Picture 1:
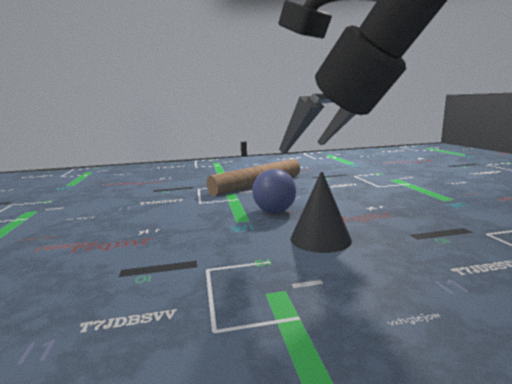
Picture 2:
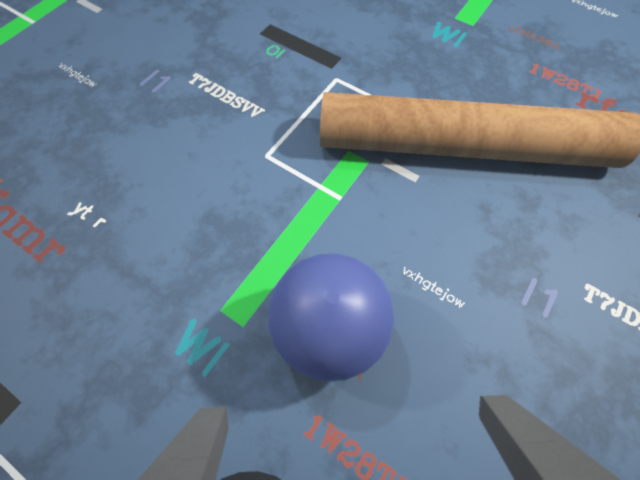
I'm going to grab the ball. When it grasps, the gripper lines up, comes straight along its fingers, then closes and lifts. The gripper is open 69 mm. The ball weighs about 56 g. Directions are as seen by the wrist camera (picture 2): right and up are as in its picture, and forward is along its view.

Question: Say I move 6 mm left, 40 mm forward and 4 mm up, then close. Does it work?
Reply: No.
